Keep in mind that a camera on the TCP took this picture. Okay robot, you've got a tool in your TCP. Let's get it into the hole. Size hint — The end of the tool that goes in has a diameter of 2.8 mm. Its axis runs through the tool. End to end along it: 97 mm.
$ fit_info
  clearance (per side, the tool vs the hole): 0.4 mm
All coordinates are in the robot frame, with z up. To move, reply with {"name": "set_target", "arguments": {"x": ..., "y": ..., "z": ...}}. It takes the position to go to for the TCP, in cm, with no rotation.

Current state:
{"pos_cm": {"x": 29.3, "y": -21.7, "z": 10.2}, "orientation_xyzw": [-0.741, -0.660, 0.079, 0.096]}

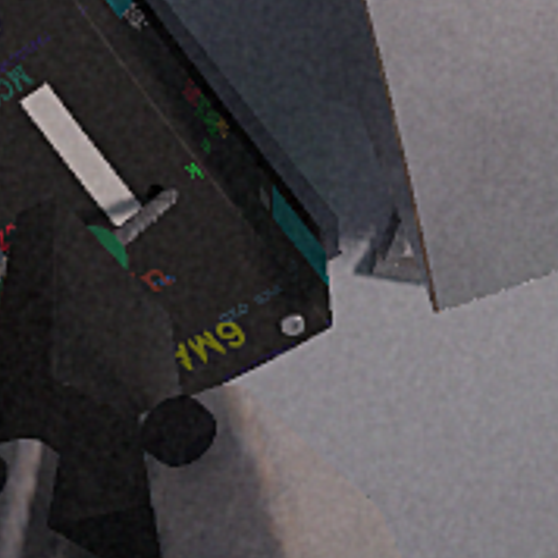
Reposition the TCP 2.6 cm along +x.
{"name": "set_target", "arguments": {"x": 31.9, "y": -21.7, "z": 10.2}}
